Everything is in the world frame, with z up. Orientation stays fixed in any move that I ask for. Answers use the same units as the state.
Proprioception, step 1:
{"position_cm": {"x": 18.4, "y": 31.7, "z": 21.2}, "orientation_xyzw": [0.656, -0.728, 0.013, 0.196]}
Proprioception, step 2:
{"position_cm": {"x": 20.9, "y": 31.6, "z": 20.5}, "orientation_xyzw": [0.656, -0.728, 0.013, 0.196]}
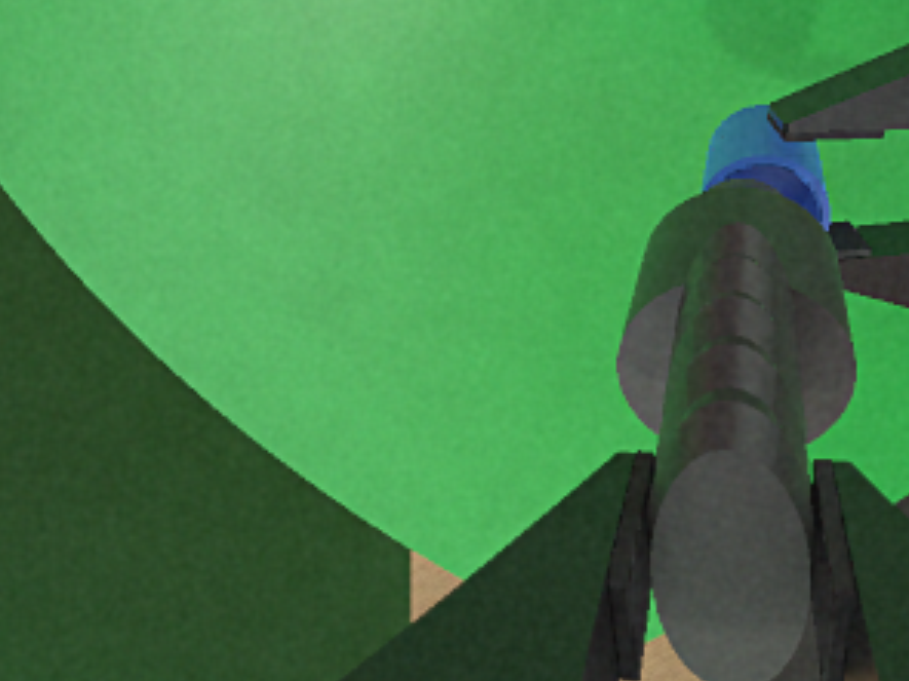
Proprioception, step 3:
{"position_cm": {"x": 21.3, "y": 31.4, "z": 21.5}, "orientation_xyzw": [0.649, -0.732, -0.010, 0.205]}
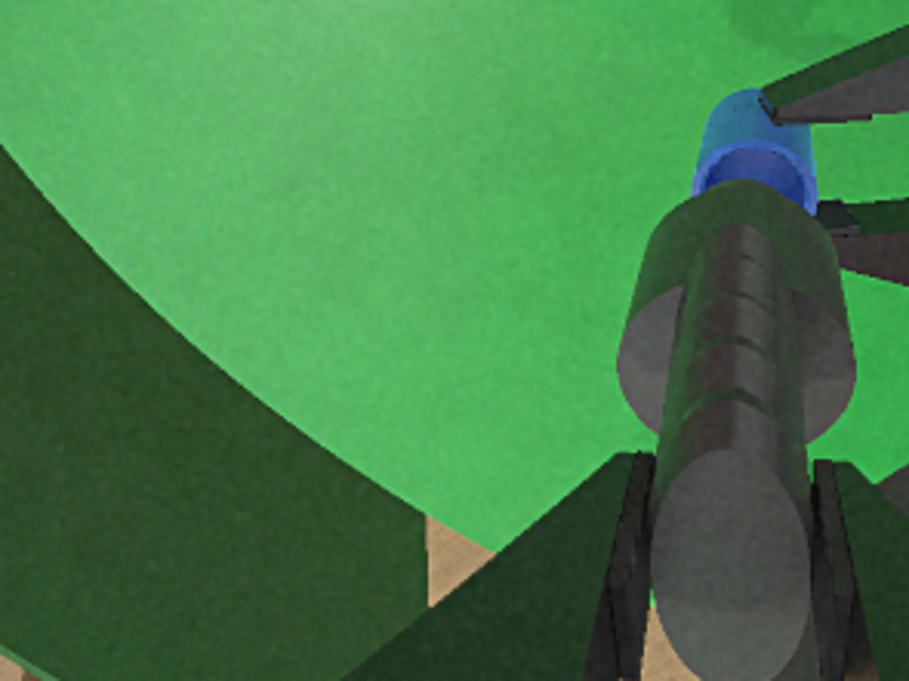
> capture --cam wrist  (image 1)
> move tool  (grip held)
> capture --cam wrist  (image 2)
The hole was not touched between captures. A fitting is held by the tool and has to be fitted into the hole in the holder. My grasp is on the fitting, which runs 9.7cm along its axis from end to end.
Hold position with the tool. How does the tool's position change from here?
{"x": 0.0, "y": 0.0, "z": 0.0}
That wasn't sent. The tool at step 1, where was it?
{"x": 18.4, "y": 31.7, "z": 21.2}
